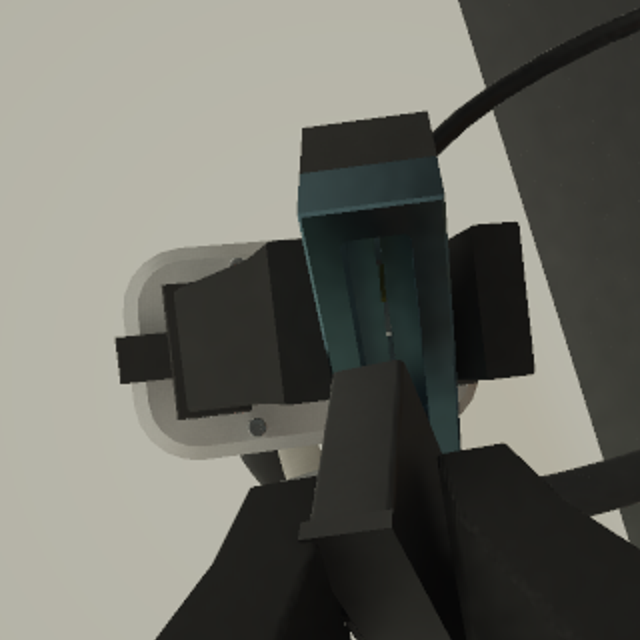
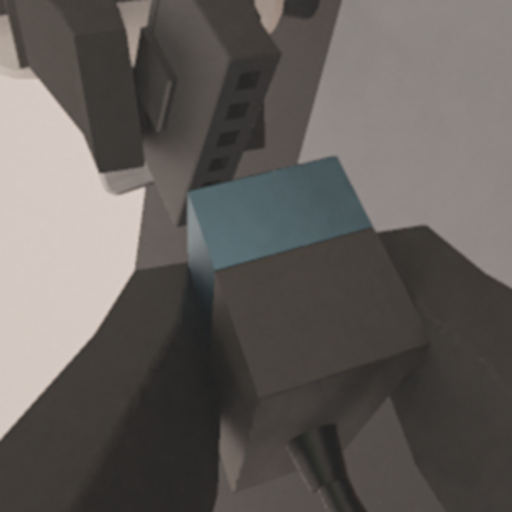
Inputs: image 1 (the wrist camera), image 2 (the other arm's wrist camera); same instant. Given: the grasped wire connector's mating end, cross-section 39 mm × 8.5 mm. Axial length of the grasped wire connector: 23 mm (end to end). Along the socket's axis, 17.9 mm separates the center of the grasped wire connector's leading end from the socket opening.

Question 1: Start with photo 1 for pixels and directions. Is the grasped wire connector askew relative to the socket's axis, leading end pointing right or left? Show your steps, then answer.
Leading end at (416, 472)
20 mm back along its center line: (410, 615)
If it were straight, that would be at (430, 613)
The difference has a component of 20.2 px left
At about 9.21 px/mm, that's 20.2 / 9.21 = 2.2 mm
Its tail end leans asin(2.2 / 20) = 6° that way, so its leading end points right
=> Right
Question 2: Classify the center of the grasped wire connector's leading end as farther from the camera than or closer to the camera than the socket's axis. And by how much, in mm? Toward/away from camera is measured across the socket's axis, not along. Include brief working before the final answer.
Photo 1: leading end at (416, 472), socket at (391, 357)
Photo 2: leading end at (222, 151), socket at (248, 268)
Let g be the gap along the axis, d the offset away from photo 1's camera, and s the offset to the right in photo 1
s ≈ 1.9 mm
In photo 1 it looks 14.9 mm out along the axis: 0.66 g + 0.75 d - 0.01 s = 14.9
In photo 2 it looks 17.8 mm out along the axis: 0.91 g + 0.4 d - 0.08 s = 17.8
Solving: g = 17.9 mm, d = 4.1 mm
=> 4.1 mm farther
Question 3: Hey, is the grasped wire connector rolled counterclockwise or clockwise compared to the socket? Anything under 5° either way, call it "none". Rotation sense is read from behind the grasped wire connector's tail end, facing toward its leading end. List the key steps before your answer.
Across its leading end, its midline runs from (384, 477) to (448, 467)
Matched to the socket, that would run from (383, 473) to (449, 472)
So it's rolled about 12° counterclockwise
=> Counterclockwise
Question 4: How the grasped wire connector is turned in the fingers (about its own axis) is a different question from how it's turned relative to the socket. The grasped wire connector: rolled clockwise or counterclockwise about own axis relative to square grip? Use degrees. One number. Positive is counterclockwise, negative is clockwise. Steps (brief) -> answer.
Across its leading end, its midline runs from (384, 477) to (448, 467)
Square in the fingers, that would run from (383, 473) to (449, 472)
So it's rolled about 12° counterclockwise
=> 12
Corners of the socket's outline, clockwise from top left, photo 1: (339, 242), (410, 233), (432, 447), (376, 453)
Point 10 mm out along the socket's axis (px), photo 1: (395, 407)
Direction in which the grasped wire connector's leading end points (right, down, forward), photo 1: [0.08, -0.69, 0.71]
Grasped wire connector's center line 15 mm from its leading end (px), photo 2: (185, 83)
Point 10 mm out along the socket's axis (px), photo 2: (226, 211)
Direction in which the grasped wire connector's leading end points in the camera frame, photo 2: [0.42, 0.77, -0.48]
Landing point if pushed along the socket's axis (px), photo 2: (262, 251)
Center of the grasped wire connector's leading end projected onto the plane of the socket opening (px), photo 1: (406, 377)
